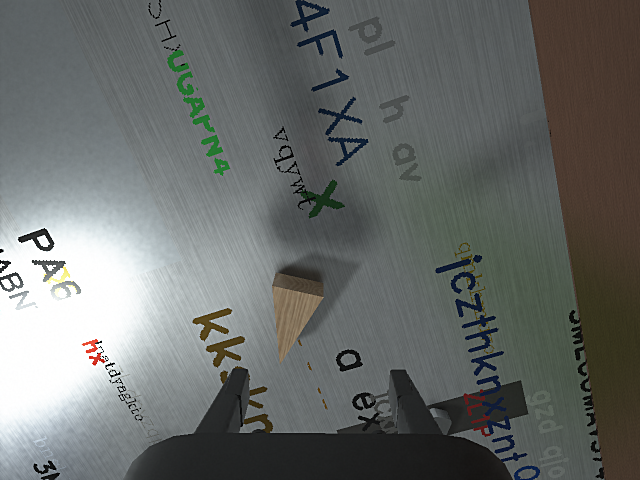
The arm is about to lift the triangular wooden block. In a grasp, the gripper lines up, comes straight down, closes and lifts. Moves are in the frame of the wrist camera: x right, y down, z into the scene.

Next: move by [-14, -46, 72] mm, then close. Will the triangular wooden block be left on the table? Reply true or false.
true

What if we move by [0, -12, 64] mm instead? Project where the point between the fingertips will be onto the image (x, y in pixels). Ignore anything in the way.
[319, 323]

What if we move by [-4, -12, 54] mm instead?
[312, 326]

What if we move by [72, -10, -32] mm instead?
[533, 386]

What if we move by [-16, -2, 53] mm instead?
[290, 345]

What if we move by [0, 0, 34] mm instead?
[319, 359]

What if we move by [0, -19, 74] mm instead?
[319, 308]

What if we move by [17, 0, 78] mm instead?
[346, 338]

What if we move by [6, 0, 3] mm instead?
[334, 381]
